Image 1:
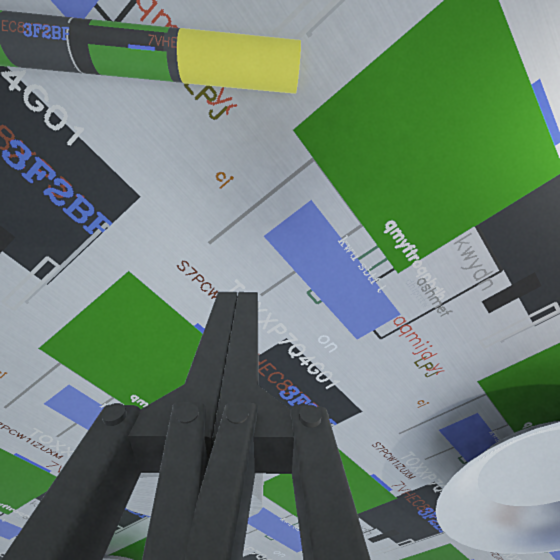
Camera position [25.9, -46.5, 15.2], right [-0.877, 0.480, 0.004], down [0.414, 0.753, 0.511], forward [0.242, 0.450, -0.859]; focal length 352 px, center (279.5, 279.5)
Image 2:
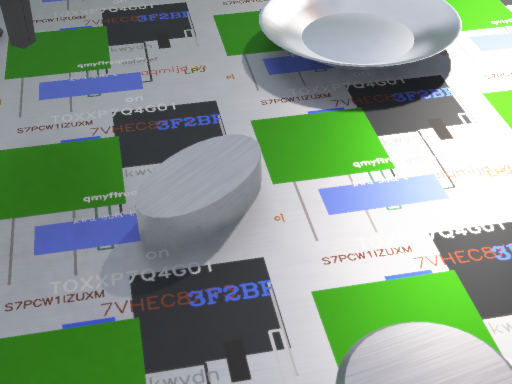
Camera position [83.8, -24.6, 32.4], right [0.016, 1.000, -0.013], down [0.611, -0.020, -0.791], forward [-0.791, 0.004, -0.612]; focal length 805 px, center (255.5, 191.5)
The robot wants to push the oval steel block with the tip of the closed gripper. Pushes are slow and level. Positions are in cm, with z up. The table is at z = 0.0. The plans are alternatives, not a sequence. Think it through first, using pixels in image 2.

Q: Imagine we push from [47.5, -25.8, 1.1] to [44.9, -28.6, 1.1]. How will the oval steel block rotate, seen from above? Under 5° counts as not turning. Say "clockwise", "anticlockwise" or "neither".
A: Center of mass: [201, 189]
Path: [233, 235] to [188, 209]
Looking along the push, its line passes 1.8 cm left of the center of mass.
Pushing on the left turns it clockwise.
Answer: clockwise

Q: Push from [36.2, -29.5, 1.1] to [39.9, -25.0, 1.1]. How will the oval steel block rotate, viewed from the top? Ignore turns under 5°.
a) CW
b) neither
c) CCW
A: Center of mass: [201, 189]
Path: [181, 131] to [246, 160]
Looking along the push, its line passes 4.4 cm left of the center of mass.
Pushing on the left turns it clockwise.
Answer: a
